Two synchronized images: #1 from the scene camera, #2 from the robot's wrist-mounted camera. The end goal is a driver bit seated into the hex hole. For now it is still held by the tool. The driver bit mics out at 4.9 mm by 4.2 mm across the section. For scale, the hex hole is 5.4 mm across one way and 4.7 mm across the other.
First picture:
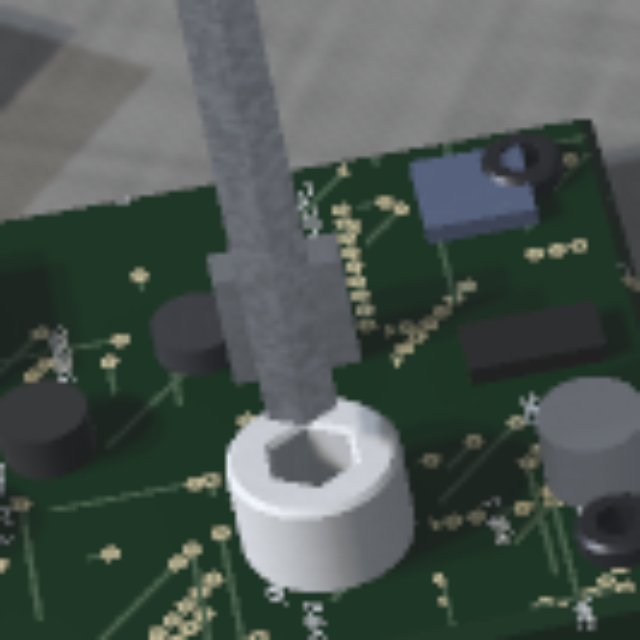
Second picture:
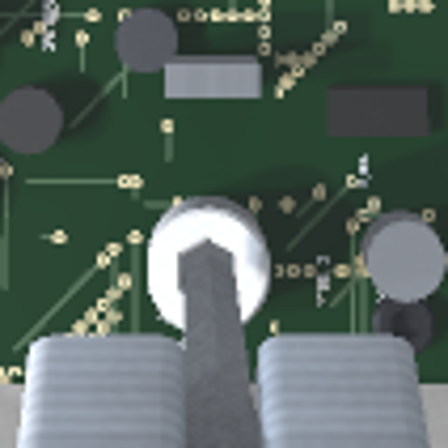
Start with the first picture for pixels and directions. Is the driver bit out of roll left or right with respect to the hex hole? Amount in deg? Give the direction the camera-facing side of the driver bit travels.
0 degrees
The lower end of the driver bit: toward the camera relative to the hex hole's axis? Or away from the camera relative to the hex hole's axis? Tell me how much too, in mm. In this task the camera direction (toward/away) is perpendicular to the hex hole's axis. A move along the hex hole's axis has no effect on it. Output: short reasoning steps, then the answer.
Tip at (300, 402), hex hole at (312, 453)
Gap along the axis ≈ 4.3 mm
Pushed straight in, it lands at (311, 453)
Its miss has a component of 0.0 px away from the camera
Scale that way ≈ 11.32 px/mm
Offset = 0.0 / 11.32 = 0.0 mm
=> 0.0 mm
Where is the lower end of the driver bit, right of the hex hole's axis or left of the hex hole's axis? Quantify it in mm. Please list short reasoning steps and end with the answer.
Tip at (300, 402), hex hole at (312, 453)
Gap along the axis ≈ 4.3 mm
Pushed straight in, it lands at (311, 453)
Its miss has a component of 0.8 px left
Scale that way ≈ 16.82 px/mm
Offset = 0.8 / 16.82 = 0.0 mm
=> 0.0 mm
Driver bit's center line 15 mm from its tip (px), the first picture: (261, 218)
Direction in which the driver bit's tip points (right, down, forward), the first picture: [-0.03, 0.67, 0.74]
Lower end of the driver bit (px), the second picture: (209, 282)
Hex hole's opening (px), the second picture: (208, 272)
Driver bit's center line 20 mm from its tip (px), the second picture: (213, 337)
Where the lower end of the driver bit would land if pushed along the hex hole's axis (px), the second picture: (208, 272)
